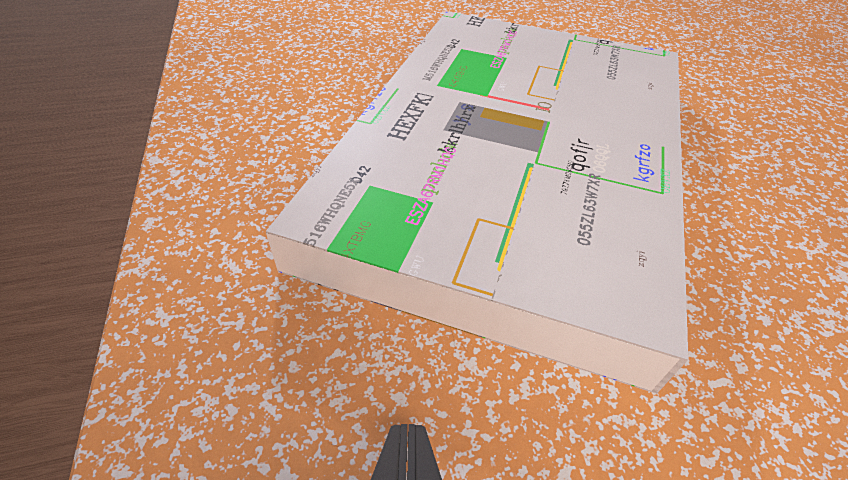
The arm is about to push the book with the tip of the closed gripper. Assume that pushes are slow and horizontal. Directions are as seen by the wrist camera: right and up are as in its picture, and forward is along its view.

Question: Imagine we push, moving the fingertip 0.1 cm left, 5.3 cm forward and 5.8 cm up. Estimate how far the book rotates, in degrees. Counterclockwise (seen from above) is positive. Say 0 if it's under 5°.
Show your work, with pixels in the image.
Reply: The push goes from [407, 431] to [410, 239].
In the image, it goes mostly up.
The center of mass is at [517, 140]. Projected to the push's height, it's at [516, 144].
The push's line passes left of the center of mass.
Pushing up, left of the center of mass, turns it clockwise.
Answer: -7

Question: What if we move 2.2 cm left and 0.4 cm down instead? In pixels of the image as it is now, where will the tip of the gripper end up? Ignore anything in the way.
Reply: [335, 443]
